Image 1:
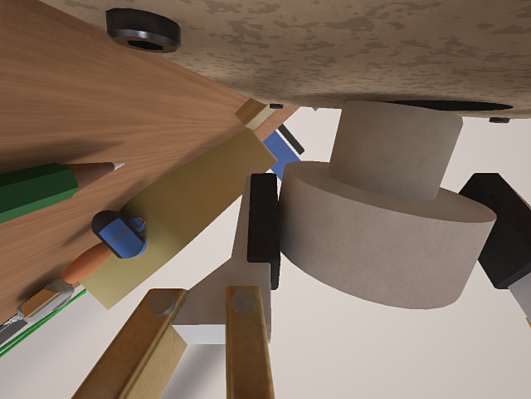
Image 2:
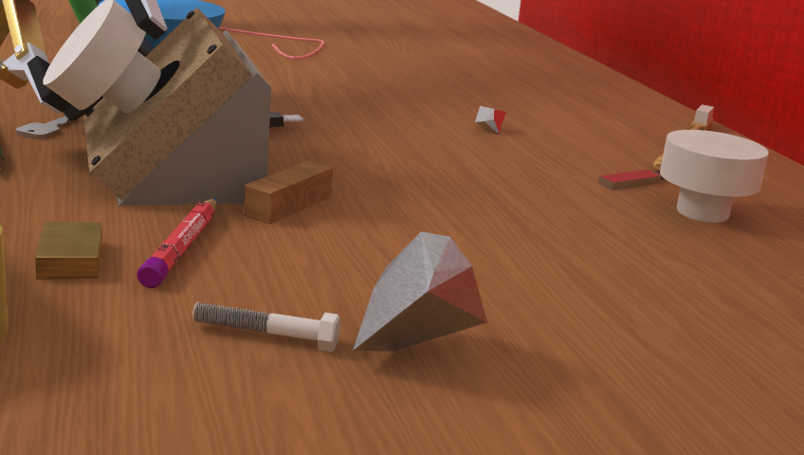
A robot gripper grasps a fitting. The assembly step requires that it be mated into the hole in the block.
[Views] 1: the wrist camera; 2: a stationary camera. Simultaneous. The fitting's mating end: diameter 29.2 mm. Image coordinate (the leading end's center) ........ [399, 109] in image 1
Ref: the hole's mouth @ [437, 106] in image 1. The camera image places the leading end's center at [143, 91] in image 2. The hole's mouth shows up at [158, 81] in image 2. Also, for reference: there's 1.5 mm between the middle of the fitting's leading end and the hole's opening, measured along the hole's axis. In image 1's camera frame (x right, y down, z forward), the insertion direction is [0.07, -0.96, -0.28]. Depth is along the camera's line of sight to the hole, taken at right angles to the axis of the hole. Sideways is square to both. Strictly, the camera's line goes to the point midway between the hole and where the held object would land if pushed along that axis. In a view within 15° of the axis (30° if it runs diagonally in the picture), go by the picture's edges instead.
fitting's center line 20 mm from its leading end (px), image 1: [377, 182]
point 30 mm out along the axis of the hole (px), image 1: [412, 214]
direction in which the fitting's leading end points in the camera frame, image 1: [0.16, -0.94, -0.31]
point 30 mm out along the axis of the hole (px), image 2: [115, 40]
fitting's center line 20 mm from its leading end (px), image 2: [111, 67]
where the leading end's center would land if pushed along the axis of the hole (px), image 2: [145, 93]
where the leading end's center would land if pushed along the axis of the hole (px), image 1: [401, 103]
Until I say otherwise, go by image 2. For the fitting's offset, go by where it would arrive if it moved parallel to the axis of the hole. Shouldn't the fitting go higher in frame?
Yes
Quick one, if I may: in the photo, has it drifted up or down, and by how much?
Down, 9.3 mm
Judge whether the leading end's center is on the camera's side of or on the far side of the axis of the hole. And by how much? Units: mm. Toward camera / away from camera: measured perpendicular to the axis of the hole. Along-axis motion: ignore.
2.4 mm to the far side
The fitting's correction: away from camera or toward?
Toward the camera.
